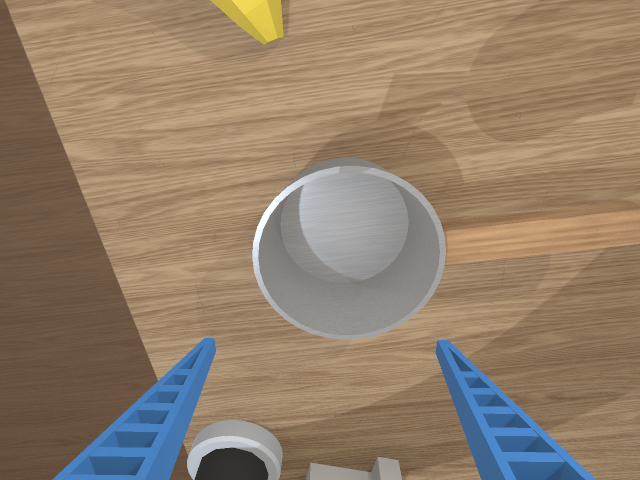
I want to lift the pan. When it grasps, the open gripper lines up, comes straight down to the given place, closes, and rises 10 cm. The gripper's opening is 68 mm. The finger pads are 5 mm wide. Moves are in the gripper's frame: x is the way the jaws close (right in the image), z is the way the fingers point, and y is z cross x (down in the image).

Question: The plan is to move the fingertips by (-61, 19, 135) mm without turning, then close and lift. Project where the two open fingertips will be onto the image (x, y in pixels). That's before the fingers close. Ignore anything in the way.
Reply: (183, 233) and (285, 233)

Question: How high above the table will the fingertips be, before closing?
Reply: 26 mm

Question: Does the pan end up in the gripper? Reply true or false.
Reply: true
